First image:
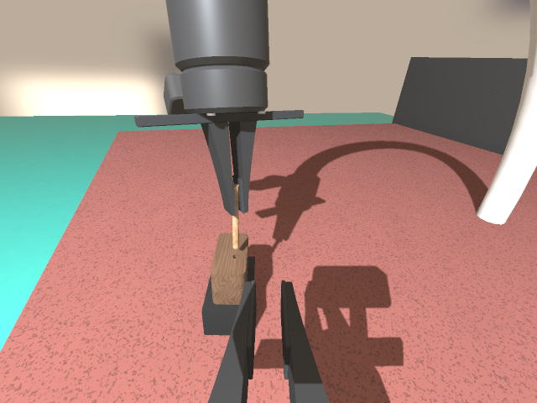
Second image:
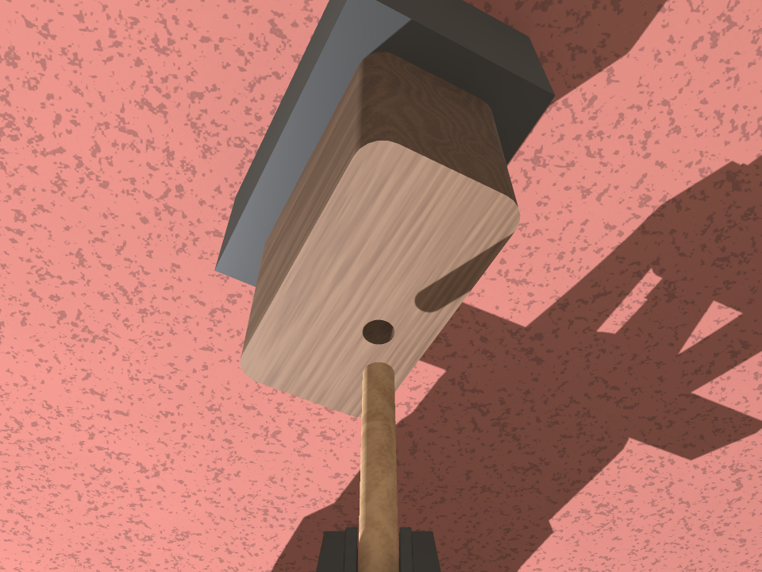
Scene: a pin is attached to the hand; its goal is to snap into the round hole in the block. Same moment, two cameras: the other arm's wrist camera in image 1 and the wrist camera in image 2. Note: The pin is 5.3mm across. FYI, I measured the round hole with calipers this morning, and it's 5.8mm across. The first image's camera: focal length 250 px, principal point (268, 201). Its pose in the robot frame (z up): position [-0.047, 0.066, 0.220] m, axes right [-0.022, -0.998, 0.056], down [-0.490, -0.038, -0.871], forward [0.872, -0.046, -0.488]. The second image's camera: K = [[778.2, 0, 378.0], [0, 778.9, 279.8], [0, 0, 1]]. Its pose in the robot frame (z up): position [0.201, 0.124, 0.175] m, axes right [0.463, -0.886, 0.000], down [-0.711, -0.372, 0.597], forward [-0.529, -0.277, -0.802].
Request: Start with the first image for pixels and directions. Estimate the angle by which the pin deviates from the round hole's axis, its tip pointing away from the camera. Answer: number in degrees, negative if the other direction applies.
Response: 0

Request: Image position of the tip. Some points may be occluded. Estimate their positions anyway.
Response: (235, 246)

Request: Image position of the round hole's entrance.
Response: (236, 256)

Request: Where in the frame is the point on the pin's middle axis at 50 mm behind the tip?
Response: (235, 195)

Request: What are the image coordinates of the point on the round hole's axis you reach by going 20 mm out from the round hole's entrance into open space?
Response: (235, 238)

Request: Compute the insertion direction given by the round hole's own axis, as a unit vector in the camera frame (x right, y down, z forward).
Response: [-0.06, 0.87, 0.49]

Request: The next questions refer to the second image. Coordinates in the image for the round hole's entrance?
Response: (378, 332)

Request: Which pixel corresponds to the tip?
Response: (378, 373)

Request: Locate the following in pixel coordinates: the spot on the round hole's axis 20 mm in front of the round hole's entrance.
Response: (378, 415)

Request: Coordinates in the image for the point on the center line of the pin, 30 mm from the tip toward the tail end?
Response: (378, 527)

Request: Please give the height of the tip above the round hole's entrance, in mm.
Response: 10.7 mm

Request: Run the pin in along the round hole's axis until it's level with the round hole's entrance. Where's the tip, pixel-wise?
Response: (378, 332)

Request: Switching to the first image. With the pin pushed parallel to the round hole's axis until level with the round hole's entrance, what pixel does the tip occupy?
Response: (235, 256)
